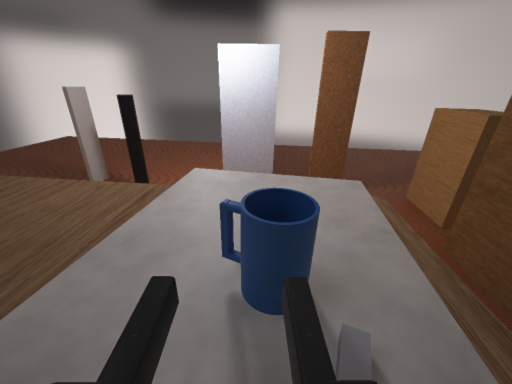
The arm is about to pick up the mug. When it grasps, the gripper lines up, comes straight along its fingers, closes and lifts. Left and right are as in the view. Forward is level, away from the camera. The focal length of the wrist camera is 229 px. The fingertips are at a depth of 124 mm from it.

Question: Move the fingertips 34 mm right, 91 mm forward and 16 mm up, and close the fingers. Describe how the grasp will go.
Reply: The fingers miss it, and close on air.

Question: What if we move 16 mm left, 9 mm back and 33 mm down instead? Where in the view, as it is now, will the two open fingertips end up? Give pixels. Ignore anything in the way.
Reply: (150, 343) and (250, 343)

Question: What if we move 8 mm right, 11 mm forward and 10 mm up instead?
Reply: (196, 260) and (295, 261)

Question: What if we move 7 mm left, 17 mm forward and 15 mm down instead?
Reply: (178, 284) and (266, 284)

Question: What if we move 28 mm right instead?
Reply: (230, 288) and (333, 289)

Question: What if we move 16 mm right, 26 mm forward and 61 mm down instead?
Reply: (220, 320) and (294, 320)

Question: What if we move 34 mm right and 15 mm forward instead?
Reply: (242, 268) and (335, 269)

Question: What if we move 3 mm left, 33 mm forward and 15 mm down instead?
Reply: (192, 265) and (272, 266)
